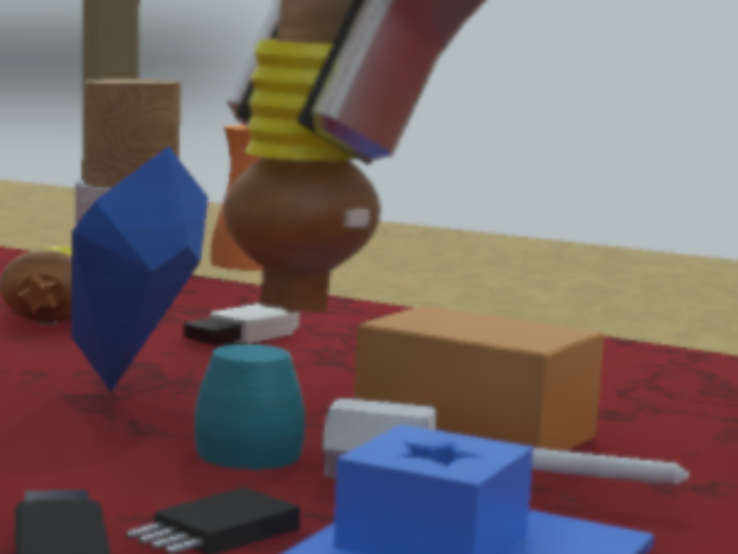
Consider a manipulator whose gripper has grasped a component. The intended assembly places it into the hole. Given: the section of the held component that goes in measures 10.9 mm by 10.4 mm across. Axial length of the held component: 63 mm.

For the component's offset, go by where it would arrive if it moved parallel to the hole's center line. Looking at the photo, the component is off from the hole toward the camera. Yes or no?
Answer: Yes

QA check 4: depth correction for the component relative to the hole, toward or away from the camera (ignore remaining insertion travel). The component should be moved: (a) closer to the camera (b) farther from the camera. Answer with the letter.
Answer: b

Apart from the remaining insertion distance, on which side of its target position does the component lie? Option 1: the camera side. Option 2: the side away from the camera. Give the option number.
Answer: 1

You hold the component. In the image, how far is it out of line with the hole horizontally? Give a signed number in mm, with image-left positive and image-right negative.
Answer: +25 mm

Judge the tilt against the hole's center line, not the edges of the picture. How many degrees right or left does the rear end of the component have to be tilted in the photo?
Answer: 3° left.

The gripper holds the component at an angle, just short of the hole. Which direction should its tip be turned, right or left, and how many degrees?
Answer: Right, 3 degrees
